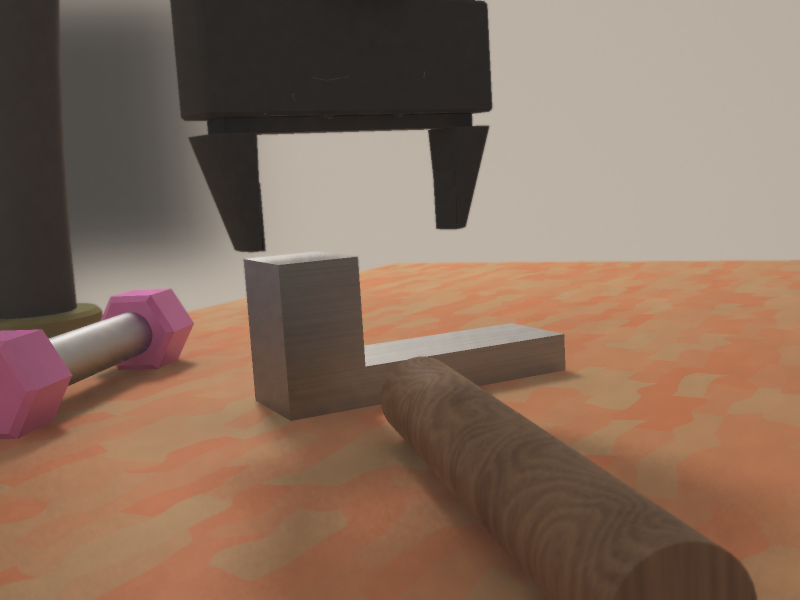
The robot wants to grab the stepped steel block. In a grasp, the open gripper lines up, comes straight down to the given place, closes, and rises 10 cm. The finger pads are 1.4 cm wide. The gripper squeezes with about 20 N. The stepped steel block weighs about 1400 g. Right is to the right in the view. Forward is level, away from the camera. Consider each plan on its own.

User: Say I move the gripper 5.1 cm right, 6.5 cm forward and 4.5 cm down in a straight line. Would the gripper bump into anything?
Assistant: Yes

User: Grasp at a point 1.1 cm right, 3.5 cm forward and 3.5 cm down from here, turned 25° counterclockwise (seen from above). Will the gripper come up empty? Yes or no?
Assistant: Yes

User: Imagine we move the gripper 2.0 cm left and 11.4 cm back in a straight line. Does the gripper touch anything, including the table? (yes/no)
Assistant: no
